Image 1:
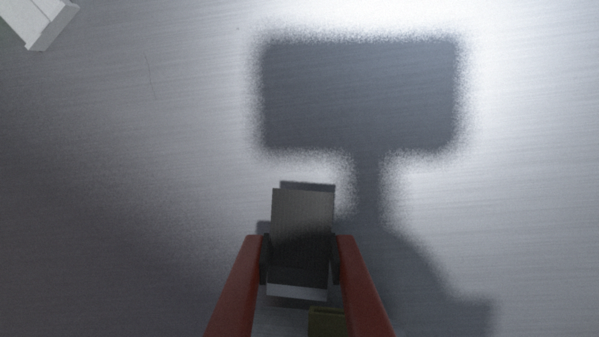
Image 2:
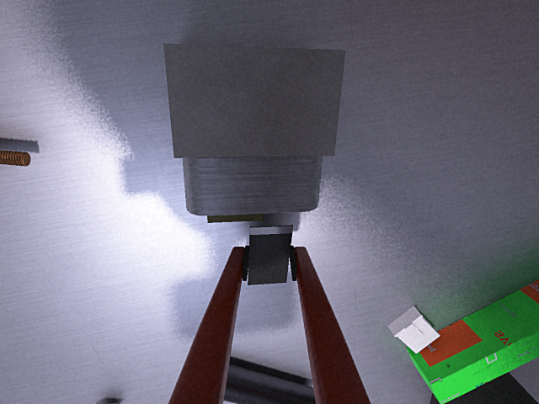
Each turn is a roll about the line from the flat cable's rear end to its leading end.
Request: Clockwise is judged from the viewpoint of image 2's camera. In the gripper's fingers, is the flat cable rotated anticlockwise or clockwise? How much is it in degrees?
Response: 9° anticlockwise
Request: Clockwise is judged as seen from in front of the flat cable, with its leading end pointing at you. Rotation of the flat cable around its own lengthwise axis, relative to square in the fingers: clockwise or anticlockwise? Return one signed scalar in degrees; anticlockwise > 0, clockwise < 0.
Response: 9
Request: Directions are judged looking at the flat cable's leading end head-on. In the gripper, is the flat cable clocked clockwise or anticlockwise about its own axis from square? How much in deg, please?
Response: 9° anticlockwise
